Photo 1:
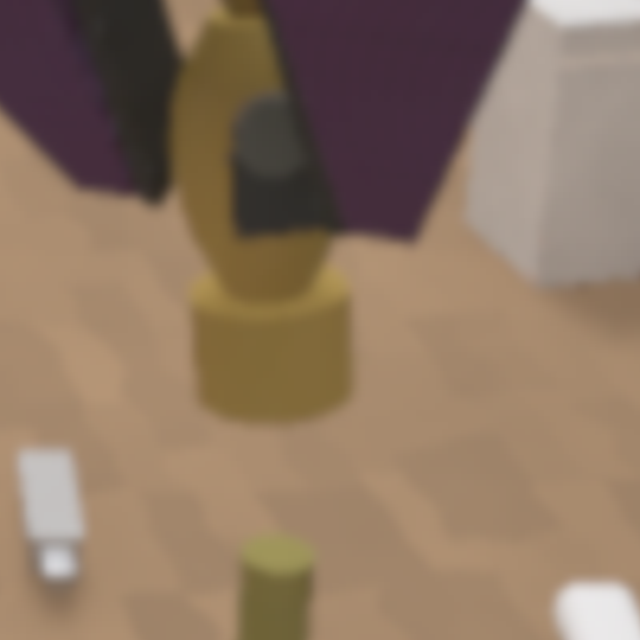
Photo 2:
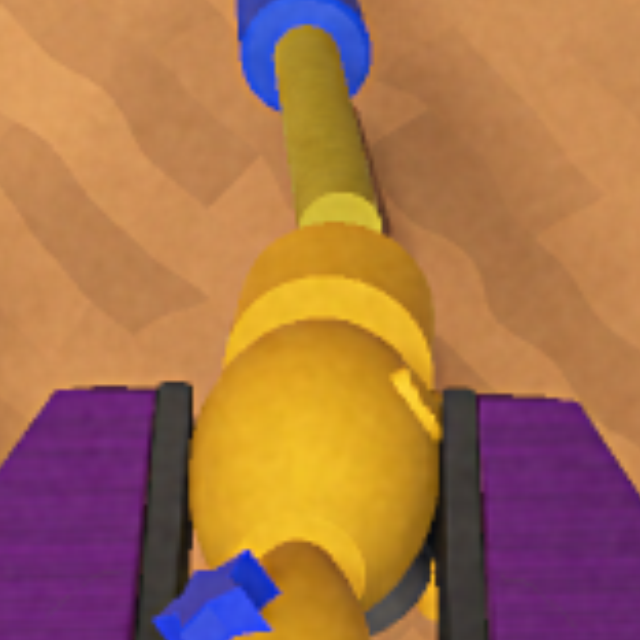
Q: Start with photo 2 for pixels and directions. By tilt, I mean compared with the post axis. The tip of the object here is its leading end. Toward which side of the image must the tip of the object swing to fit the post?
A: Left
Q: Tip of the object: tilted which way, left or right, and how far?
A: 7° to the right
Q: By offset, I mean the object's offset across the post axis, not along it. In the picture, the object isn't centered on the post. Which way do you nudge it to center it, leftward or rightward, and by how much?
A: Rightward, 1.1 mm
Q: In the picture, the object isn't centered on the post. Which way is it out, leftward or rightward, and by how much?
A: Leftward, 1.1 mm
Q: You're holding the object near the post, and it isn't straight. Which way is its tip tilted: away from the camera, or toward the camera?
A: away
